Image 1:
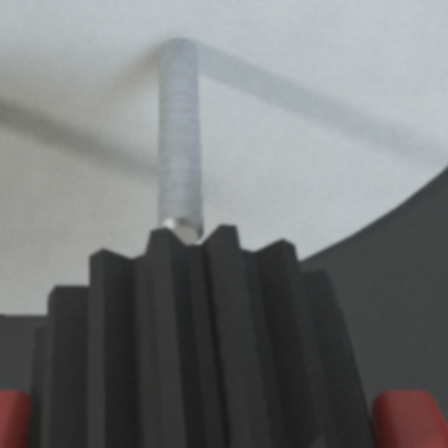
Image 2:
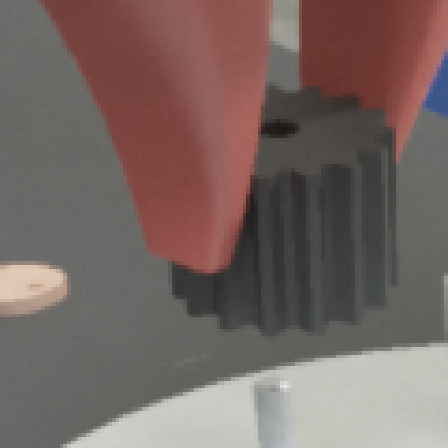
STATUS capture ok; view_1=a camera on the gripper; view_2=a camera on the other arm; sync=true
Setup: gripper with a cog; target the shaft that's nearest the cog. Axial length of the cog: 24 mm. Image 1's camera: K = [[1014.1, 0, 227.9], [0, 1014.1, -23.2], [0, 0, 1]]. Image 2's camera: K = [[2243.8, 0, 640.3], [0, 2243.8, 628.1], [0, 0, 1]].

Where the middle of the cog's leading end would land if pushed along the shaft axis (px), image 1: [188, 208]
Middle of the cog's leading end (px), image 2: [284, 283]
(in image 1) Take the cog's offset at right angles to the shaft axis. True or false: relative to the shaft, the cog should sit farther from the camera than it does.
True
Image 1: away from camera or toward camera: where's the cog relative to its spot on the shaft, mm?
toward camera, 5.3 mm
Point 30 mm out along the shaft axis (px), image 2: [248, 186]
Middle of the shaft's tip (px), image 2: [270, 381]
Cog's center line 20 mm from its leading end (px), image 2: [278, 154]
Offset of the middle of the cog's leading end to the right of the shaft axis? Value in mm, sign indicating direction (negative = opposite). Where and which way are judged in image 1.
0.9
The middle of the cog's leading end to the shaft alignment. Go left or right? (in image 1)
Left
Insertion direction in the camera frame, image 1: [-0.05, -0.63, 0.78]
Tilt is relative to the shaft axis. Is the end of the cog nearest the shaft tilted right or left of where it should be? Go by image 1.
left
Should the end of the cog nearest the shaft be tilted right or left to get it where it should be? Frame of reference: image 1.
right
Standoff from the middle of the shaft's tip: 16.4 mm
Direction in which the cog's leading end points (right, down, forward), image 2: [-0.05, 0.81, 0.58]
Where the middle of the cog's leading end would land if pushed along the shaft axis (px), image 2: [296, 389]
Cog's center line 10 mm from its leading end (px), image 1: [198, 420]
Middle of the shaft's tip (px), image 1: [180, 237]
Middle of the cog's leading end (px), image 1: [190, 335]
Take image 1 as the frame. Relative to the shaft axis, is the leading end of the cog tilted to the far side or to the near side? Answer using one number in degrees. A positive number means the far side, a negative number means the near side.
7
